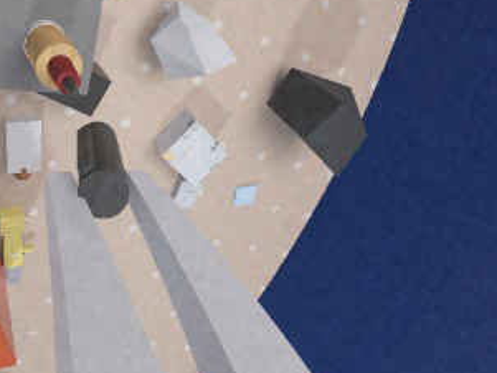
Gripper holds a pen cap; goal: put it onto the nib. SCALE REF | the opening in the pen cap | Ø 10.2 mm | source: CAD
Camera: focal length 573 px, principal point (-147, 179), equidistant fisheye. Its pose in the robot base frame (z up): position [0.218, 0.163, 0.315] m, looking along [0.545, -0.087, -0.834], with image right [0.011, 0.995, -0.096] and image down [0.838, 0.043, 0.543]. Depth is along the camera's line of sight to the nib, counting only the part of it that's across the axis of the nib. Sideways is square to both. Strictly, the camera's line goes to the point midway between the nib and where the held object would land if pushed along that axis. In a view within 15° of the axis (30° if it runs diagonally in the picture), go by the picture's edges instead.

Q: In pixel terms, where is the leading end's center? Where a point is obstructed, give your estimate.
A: (97, 140)
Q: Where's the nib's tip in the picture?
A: (75, 94)
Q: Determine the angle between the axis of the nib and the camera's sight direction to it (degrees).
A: 29°
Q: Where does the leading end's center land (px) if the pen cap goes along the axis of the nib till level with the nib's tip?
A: (90, 128)
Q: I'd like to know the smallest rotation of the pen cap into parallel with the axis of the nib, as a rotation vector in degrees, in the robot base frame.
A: [-16, 11, 0]
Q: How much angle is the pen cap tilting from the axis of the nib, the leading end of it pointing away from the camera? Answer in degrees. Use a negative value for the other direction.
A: +19
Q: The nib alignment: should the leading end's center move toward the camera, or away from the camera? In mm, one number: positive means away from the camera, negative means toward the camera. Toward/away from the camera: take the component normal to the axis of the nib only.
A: -14
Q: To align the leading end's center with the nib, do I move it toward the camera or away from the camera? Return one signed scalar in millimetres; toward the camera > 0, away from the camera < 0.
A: +14
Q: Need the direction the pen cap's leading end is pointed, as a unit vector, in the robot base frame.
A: [0.19, 0.27, -0.94]
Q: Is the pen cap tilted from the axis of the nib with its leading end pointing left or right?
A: Right
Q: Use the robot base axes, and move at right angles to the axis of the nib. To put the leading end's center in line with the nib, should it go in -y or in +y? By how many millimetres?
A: -y, 7 mm
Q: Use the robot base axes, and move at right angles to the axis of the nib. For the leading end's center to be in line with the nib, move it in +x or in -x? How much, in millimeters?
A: -x, 12 mm
